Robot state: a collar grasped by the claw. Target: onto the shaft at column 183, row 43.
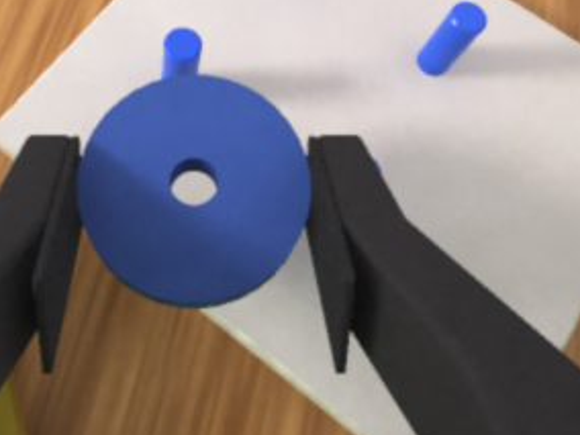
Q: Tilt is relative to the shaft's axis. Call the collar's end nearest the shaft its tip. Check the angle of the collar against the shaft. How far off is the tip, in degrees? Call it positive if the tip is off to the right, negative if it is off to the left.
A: +4°
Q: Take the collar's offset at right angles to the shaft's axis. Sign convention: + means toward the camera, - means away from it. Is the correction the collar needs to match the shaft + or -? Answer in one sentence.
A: The correction is -.
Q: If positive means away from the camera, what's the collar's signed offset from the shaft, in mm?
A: -27.5 mm
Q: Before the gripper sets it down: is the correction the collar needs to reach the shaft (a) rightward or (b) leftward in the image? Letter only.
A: b
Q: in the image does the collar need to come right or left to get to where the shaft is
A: left
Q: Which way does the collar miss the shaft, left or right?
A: right
